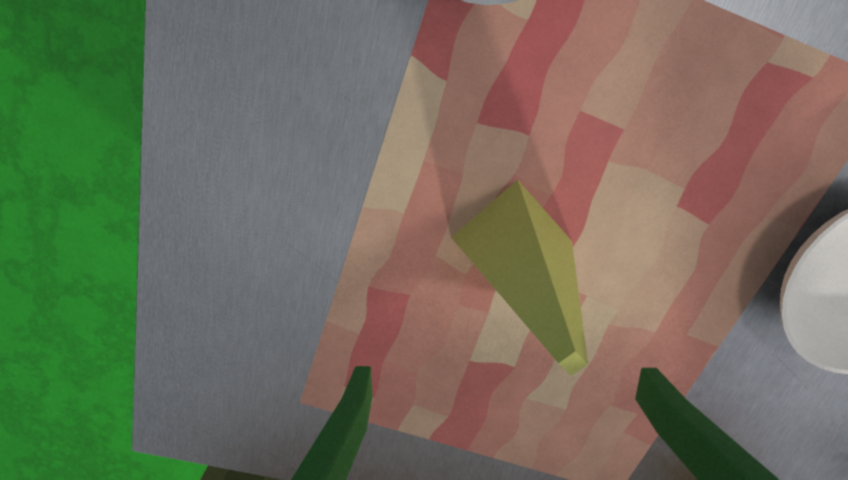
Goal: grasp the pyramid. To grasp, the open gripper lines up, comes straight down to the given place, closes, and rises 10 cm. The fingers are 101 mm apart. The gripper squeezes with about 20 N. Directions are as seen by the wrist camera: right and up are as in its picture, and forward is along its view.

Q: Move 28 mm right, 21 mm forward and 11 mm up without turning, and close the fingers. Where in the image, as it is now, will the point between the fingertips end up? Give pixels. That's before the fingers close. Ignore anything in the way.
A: [562, 341]

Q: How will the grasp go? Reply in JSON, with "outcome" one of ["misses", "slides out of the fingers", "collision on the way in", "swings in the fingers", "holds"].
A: {"outcome": "holds"}

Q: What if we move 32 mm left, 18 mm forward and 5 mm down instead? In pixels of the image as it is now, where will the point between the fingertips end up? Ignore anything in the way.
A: [421, 382]

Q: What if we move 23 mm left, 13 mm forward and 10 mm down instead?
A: [442, 396]
